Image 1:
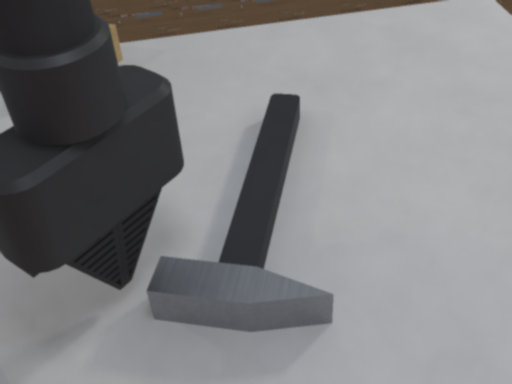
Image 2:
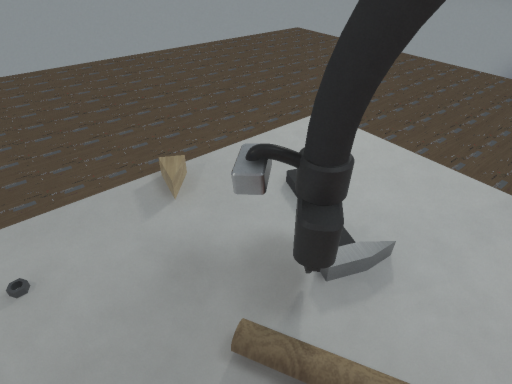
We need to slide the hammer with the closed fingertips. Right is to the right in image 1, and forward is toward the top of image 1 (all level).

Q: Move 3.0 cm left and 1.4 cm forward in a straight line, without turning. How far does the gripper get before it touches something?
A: All the way
